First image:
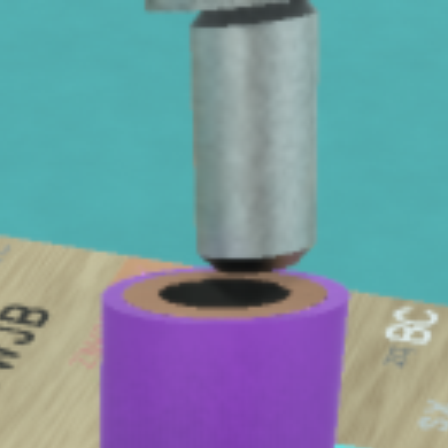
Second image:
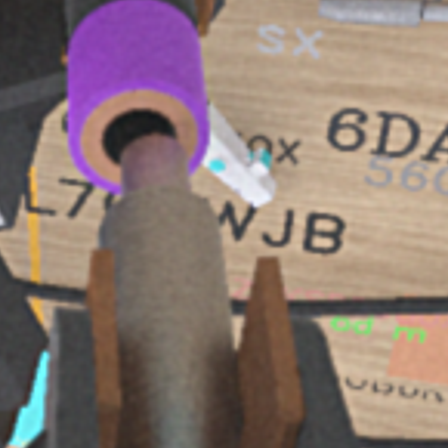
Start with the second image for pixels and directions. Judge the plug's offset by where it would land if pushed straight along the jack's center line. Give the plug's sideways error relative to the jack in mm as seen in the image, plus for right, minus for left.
+1.0 mm
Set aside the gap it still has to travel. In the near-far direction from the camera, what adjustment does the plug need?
Move it nearer the camera.
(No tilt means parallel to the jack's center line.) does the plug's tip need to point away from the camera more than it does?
no
